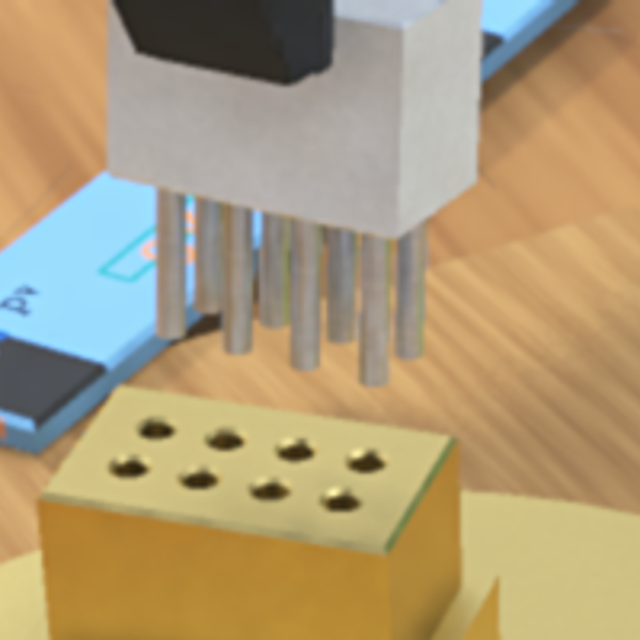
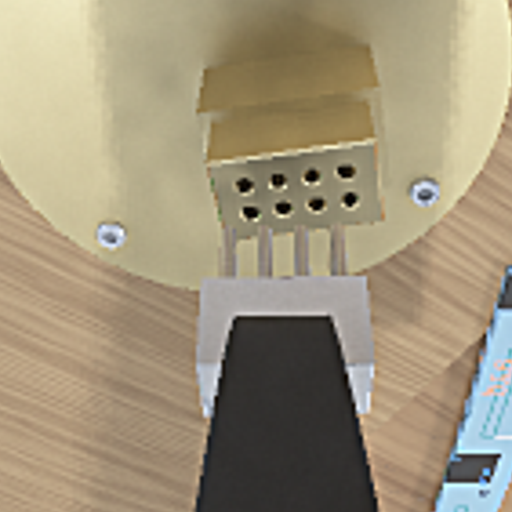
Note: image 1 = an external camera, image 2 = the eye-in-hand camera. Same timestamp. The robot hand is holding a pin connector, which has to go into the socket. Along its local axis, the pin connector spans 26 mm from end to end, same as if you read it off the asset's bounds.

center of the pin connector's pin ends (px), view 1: (289,344)
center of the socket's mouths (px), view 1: (248,463)
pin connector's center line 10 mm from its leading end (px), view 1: (291,202)
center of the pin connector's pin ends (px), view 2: (282,242)
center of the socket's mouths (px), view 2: (297,194)
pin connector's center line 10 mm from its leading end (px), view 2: (283,295)
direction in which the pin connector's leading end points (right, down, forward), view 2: [-0.02, -0.73, 0.68]
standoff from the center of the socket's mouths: 8.6 mm
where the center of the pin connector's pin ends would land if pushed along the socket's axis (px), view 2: (282,207)
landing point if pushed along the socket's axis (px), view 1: (295,454)

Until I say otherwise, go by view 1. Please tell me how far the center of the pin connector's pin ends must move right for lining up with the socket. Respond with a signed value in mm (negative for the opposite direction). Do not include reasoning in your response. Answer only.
-3.2

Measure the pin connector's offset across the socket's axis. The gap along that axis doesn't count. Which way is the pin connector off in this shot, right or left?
It's off to the right.

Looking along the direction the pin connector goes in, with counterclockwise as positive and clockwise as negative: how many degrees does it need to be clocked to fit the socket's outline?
8.5°

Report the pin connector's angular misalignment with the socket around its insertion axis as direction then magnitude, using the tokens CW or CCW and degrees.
CW 8.5

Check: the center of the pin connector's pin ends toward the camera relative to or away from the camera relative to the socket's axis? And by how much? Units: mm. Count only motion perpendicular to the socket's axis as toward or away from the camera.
0.9 mm away

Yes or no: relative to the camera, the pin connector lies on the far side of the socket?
Yes

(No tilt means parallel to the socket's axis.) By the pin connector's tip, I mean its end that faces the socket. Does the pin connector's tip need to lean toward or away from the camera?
It needs to lean away from the camera.

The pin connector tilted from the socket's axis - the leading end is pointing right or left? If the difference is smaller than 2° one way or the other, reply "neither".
left
